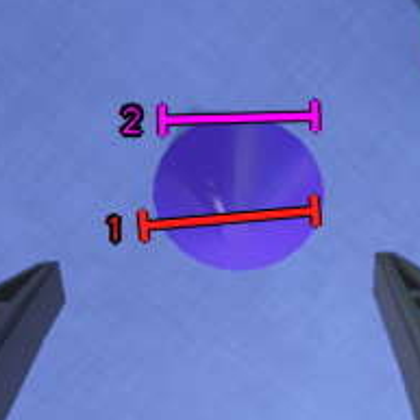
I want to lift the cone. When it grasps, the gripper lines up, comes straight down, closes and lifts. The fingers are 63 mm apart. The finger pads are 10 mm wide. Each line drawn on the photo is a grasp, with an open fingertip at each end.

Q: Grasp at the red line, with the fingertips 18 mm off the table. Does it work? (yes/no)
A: no
